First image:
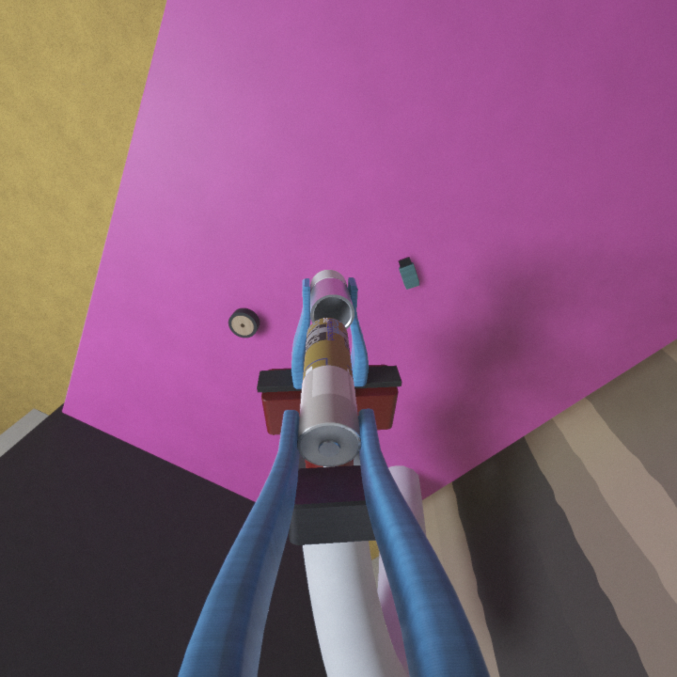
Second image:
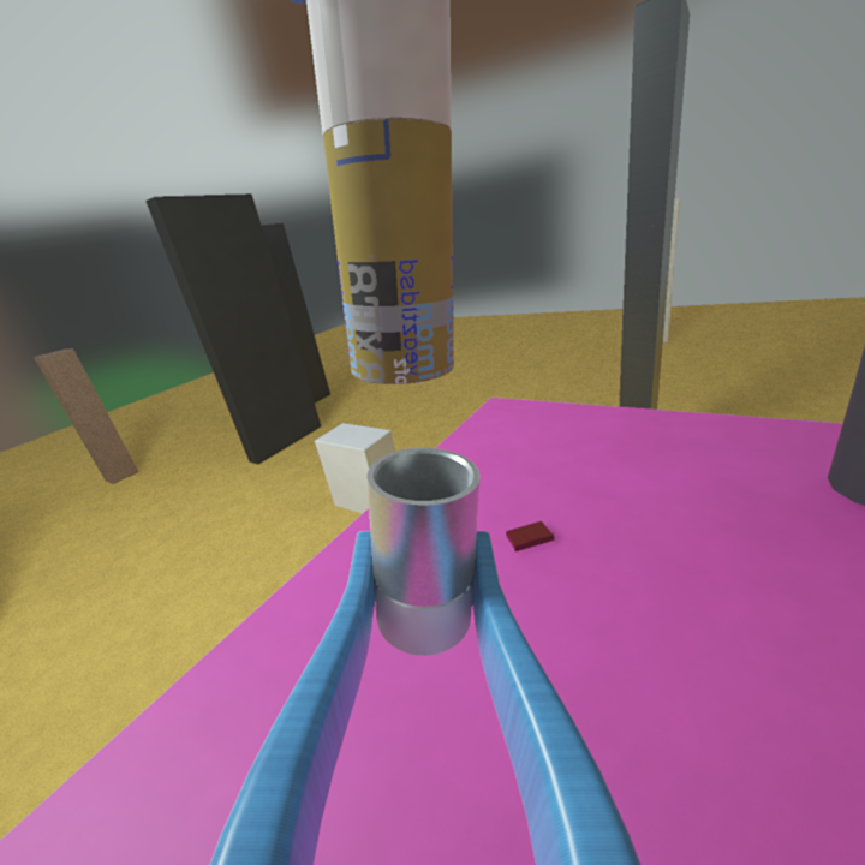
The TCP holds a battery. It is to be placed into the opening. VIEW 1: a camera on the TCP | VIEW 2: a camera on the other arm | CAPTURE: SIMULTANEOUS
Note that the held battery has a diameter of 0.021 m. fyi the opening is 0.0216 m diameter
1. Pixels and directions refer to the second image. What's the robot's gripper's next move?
Tilt the battery's back end 2° right, pivoting on its leading end. Move the battery 4.2 mm right and 0.6 mm towards the camera. Then guide it straight in.

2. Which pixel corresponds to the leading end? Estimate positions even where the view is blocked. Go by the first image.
(327, 335)

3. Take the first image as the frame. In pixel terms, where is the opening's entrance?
(332, 315)

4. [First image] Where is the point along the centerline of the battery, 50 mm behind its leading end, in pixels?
(328, 403)

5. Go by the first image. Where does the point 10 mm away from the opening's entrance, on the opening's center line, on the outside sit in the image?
(333, 323)

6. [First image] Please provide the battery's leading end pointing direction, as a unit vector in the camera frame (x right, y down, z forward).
[-0.02, -0.51, 0.86]

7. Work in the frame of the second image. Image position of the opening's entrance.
(423, 472)

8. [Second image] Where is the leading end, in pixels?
(402, 369)

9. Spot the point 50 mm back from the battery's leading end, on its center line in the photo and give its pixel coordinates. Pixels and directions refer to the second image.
(382, 56)

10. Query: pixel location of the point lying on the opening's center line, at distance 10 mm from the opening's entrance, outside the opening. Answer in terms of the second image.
(423, 433)

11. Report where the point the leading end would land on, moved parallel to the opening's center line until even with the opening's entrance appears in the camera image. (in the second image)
(405, 471)

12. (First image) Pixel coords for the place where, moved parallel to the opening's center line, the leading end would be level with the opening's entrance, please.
(325, 314)
